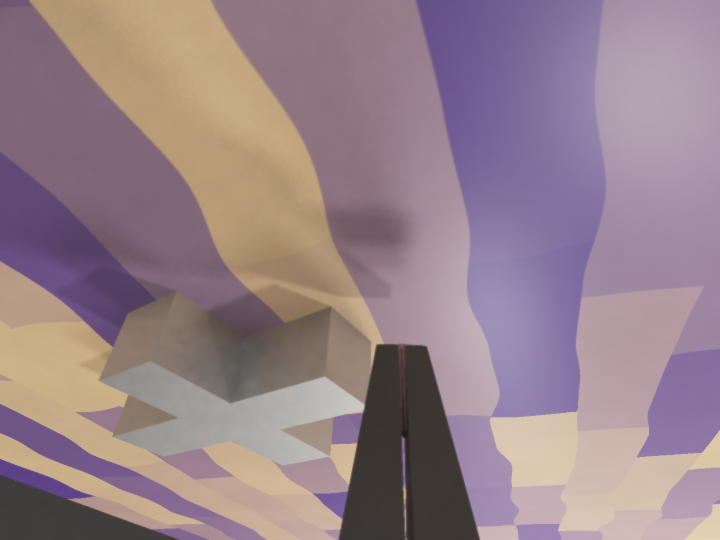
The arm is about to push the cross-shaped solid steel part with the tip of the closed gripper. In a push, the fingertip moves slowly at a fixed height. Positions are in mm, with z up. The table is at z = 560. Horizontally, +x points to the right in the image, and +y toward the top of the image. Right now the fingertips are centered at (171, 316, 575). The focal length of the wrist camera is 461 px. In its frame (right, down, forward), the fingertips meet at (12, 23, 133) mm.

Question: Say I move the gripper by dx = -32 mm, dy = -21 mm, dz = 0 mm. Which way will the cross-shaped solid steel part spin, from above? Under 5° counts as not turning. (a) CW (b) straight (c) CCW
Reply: b

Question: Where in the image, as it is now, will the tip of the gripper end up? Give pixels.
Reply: (297, 378)

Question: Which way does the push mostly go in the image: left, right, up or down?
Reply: left

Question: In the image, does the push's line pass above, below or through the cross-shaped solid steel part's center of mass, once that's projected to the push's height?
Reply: Through it

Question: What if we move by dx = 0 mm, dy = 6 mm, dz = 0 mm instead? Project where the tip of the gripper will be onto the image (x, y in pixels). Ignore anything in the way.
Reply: (402, 337)

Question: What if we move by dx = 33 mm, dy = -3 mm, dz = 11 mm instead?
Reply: (522, 391)
